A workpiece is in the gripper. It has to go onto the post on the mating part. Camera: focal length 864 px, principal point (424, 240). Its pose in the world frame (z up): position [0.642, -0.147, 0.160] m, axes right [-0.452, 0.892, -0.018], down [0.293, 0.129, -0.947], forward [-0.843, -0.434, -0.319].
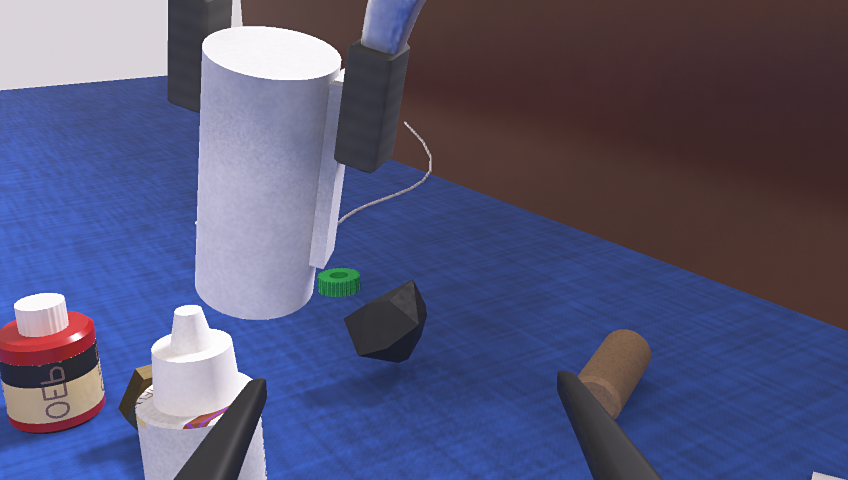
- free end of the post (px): (188, 310)
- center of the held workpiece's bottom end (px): (254, 284)
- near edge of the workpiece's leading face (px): (258, 321)
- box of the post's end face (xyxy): [174, 305, 201, 315]
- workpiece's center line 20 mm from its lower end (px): (262, 184)
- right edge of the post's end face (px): (201, 308)
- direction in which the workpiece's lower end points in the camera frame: [-0.17, 0.83, 0.53]
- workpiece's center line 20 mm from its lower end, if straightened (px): (245, 171)
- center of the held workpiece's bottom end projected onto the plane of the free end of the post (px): (258, 321)
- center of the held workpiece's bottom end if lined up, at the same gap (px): (183, 273)
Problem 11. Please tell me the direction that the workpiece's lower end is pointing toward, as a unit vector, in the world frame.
[-0.13, -0.27, -0.95]
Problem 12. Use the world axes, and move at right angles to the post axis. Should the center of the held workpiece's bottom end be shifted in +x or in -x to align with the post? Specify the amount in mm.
1.1 mm +x
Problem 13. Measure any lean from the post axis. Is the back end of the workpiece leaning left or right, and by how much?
Right, 6.7°
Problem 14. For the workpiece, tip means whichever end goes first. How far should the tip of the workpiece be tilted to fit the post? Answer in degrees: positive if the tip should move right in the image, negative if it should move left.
+6.7°
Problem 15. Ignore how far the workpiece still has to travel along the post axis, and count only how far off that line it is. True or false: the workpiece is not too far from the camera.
True
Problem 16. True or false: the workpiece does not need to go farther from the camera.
False
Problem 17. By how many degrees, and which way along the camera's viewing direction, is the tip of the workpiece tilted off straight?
16.3° away from the camera
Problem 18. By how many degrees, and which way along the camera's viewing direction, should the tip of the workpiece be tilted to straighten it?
16.3° toward the camera
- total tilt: 17.6 degrees
